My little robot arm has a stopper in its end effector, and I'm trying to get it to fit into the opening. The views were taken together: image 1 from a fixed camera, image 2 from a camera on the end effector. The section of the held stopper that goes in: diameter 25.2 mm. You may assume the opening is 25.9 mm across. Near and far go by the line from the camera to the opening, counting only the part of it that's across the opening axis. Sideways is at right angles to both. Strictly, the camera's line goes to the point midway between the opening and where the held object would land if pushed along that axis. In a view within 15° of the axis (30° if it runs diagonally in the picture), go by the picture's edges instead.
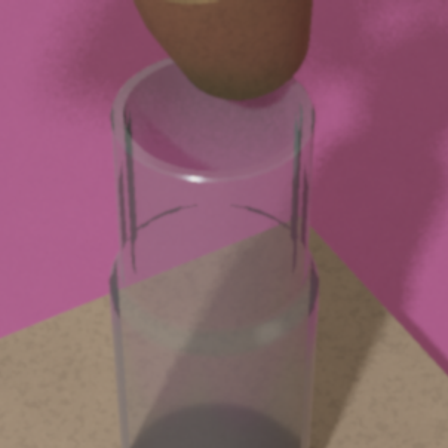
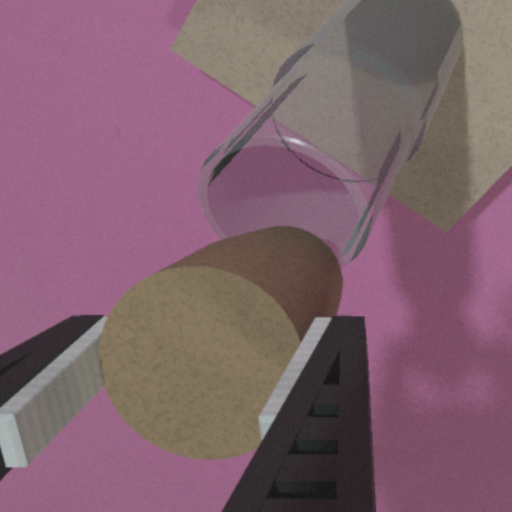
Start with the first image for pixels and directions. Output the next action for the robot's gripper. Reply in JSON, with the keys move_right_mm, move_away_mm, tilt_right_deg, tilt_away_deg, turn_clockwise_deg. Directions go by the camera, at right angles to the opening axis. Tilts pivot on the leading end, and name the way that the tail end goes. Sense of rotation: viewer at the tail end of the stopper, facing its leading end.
{"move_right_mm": -4.4, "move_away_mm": -11.4, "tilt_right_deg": 11, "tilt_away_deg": 19, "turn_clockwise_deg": 0}
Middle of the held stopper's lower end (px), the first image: (243, 43)
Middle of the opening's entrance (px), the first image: (213, 112)
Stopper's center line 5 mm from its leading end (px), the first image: (237, 23)
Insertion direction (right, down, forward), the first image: [-0.02, 0.68, 0.74]
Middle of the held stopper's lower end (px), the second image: (286, 280)
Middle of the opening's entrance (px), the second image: (283, 211)
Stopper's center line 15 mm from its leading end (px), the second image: (248, 318)
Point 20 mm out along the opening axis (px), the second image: (225, 296)
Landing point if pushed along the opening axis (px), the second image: (294, 266)
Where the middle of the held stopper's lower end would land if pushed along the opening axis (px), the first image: (243, 63)
